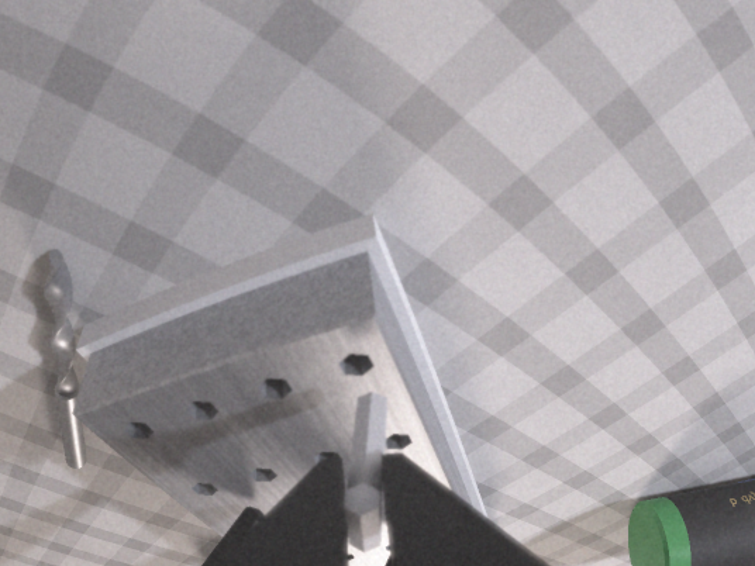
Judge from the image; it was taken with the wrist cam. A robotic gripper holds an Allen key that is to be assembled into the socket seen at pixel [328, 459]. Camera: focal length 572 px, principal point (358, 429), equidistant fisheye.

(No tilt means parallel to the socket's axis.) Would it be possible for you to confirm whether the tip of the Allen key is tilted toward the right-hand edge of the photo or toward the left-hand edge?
It is tilted toward the right-hand edge.
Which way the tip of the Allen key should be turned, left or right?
It should be turned to the left.
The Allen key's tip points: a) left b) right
b
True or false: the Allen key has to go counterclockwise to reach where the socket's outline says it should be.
True.
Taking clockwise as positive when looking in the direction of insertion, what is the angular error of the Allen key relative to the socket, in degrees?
15.8°
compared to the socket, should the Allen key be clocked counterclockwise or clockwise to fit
counterclockwise
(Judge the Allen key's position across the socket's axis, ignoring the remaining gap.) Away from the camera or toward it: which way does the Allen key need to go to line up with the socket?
away
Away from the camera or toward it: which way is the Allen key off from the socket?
toward
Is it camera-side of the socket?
Yes.
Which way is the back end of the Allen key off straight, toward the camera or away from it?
Toward the camera, by 5.5°.
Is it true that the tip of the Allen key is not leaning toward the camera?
Yes
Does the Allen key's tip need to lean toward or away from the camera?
It needs to lean toward the camera.
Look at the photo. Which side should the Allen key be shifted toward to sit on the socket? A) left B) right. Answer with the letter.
A
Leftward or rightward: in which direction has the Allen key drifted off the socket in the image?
Rightward
